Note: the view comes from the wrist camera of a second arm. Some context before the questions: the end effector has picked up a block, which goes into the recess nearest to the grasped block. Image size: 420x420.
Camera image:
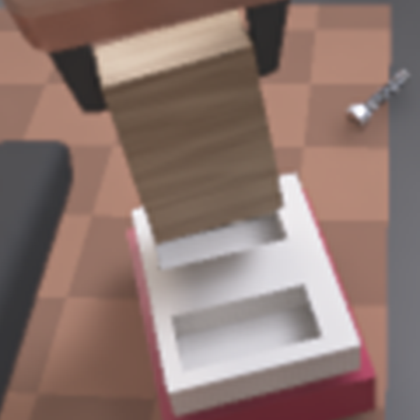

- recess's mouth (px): (218, 231)
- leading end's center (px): (214, 206)
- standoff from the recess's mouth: 15 mm
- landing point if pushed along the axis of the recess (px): (219, 235)
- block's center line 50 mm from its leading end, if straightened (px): (195, 95)

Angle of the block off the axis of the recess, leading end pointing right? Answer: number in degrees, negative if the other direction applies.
4

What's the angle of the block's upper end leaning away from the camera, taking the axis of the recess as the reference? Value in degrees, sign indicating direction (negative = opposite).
4

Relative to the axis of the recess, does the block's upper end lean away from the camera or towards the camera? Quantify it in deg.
away, 4°

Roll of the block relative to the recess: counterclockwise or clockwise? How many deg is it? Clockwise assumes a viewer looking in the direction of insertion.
0°
